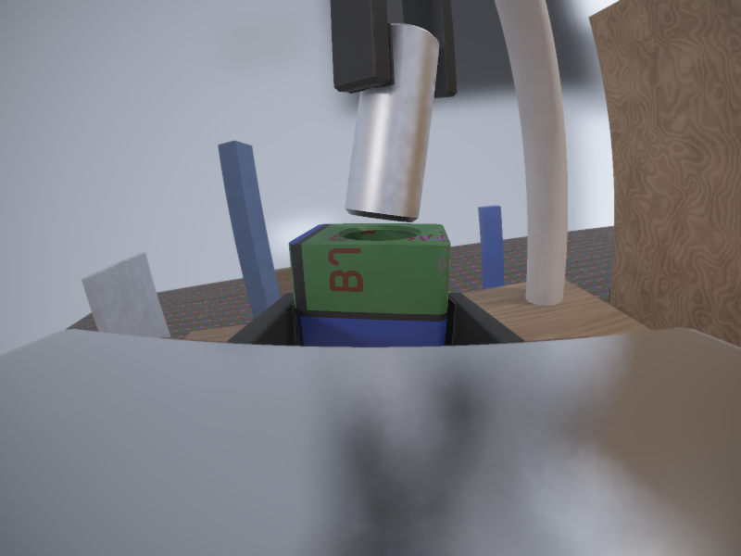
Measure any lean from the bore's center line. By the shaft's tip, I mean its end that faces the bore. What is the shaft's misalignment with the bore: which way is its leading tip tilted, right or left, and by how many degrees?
Left, 9 degrees
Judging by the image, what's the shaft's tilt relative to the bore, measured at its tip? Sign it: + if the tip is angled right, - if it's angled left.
-9°
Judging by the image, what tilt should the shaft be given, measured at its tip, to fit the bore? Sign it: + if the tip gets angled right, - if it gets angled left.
9°
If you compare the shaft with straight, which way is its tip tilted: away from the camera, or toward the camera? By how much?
Toward the camera, 6 degrees
